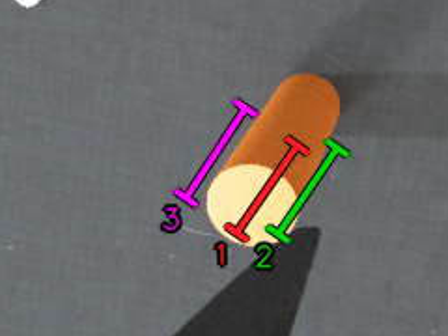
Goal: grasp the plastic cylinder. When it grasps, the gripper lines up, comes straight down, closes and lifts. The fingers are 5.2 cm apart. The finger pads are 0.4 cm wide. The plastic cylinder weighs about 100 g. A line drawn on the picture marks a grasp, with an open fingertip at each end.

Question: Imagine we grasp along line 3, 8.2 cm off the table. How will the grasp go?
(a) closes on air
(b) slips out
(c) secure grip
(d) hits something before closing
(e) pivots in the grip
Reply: a
